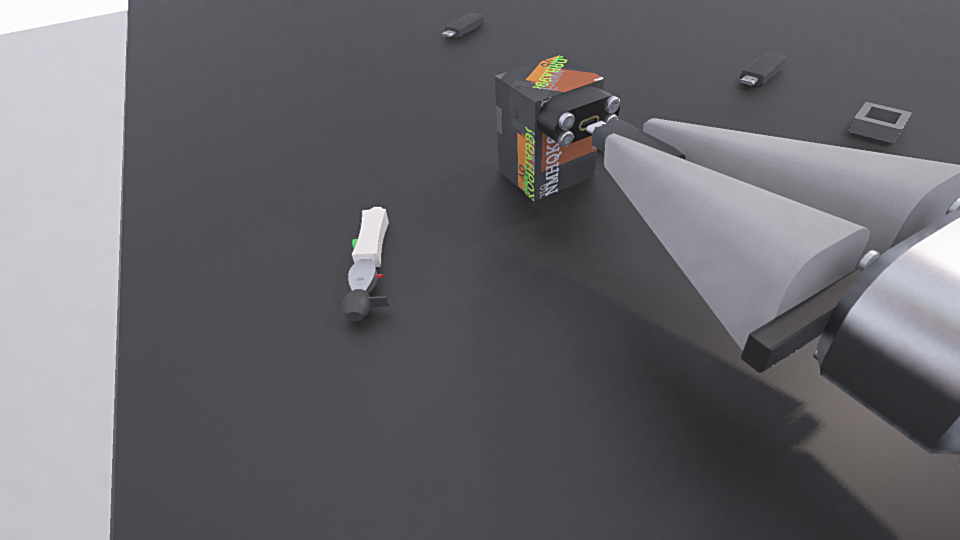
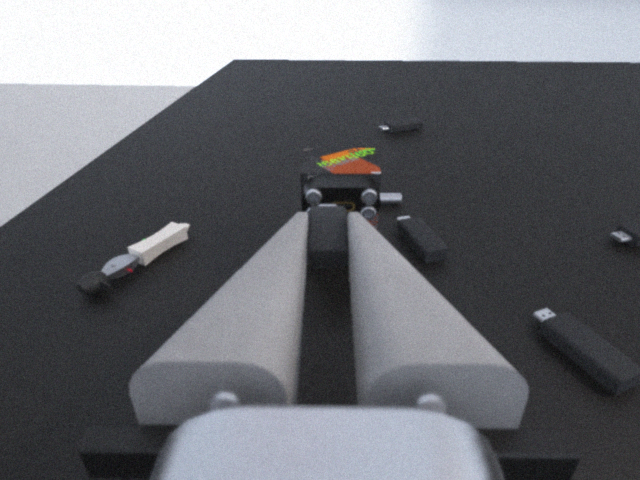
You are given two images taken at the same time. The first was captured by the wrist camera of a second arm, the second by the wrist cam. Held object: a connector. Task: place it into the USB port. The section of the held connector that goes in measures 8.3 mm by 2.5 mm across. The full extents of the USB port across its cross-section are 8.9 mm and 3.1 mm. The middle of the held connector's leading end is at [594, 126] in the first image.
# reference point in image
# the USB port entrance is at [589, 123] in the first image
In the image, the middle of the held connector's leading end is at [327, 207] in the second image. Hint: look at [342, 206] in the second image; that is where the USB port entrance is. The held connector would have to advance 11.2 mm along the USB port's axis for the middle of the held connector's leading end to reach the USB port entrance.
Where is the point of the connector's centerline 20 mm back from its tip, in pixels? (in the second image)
[327, 229]
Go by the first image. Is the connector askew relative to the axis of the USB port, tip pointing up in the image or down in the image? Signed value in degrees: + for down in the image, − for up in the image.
2
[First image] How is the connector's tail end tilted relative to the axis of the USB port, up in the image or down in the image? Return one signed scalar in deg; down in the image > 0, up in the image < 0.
-2
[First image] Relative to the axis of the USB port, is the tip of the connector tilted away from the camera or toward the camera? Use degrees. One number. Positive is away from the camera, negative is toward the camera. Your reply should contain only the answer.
2
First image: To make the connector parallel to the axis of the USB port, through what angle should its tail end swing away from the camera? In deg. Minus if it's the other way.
2
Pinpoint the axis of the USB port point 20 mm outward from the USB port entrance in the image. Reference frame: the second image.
[344, 229]
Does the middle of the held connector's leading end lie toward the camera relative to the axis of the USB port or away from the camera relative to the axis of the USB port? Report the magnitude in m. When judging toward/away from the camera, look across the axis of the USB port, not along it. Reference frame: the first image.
toward, 0.0088 m
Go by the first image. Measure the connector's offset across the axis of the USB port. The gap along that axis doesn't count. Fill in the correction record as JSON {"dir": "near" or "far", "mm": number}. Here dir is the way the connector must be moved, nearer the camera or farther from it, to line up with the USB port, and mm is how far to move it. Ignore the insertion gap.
{"dir": "far", "mm": 8.8}
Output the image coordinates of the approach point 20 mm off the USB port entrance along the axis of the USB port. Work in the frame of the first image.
[620, 142]
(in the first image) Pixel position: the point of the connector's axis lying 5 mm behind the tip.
[602, 130]
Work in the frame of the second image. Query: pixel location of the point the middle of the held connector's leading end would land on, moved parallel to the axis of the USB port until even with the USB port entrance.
[327, 195]
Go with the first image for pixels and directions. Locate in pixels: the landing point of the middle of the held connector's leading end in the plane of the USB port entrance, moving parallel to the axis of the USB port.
[577, 115]
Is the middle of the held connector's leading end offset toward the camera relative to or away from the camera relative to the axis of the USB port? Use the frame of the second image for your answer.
toward
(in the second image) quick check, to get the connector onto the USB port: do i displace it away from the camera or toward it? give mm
away from the camera, 6.0 mm
